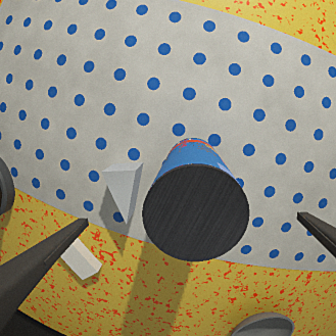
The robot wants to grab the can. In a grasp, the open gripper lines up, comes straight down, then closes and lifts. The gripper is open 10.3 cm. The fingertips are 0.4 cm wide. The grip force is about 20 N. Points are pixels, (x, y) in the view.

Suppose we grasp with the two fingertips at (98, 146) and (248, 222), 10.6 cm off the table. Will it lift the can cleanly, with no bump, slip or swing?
Yes
